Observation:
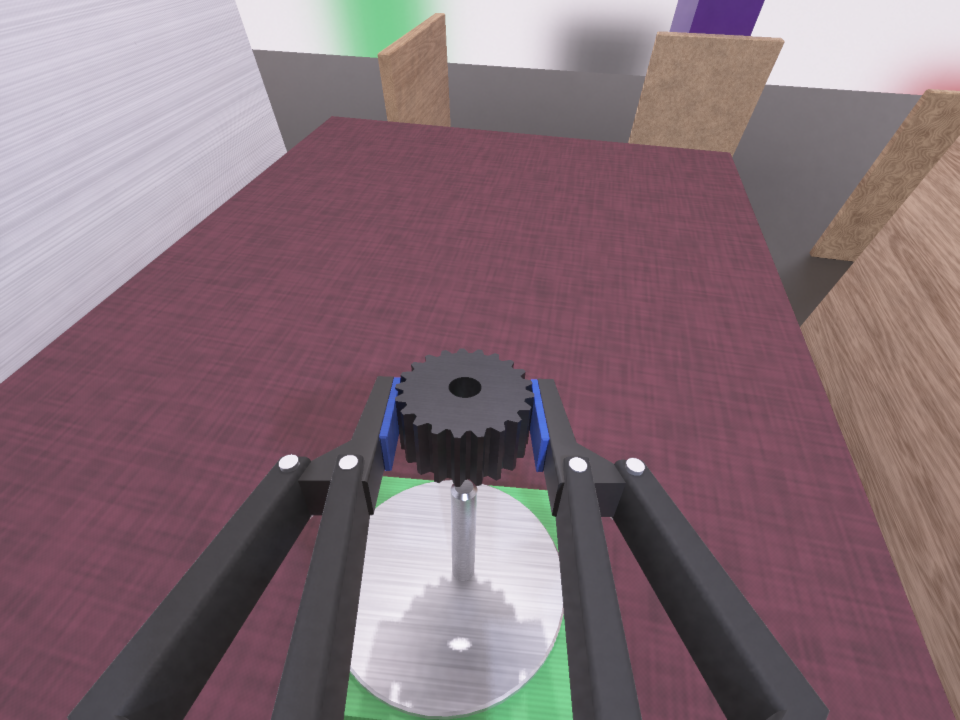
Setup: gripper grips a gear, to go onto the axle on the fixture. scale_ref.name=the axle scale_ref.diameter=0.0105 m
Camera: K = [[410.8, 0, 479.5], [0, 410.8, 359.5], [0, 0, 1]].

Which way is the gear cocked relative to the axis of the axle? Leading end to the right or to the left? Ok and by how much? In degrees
0°
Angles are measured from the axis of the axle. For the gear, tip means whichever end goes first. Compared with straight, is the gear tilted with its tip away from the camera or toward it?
It's tilted with its tip away from the camera.
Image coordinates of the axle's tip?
[464, 486]
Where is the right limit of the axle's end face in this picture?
[473, 486]
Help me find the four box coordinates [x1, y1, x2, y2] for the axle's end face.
[454, 479, 473, 494]
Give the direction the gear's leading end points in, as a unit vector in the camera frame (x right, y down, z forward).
[-0.03, 0.81, 0.58]
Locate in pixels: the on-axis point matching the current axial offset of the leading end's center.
[464, 435]
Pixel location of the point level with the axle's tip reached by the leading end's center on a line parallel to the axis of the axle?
[464, 485]
